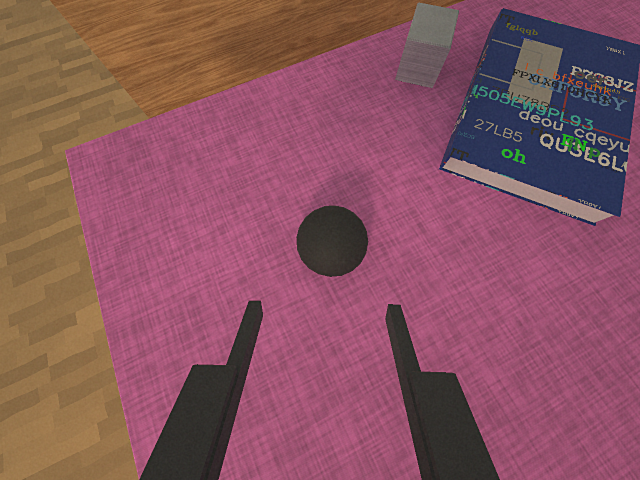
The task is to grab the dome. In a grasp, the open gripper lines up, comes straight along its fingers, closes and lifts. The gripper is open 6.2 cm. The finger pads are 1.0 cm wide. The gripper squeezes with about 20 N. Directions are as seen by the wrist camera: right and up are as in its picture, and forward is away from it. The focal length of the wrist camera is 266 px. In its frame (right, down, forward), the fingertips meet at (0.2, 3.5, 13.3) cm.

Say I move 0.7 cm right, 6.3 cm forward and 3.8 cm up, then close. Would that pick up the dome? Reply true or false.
true

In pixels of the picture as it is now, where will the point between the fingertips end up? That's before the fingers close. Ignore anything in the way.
(332, 235)

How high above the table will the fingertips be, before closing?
1.4 cm

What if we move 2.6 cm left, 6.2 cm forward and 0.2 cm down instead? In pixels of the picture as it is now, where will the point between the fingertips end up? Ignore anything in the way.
(287, 289)

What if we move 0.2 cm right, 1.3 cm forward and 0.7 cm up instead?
(327, 291)

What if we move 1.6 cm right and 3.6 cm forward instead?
(348, 294)

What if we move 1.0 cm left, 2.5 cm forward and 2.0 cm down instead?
(306, 332)
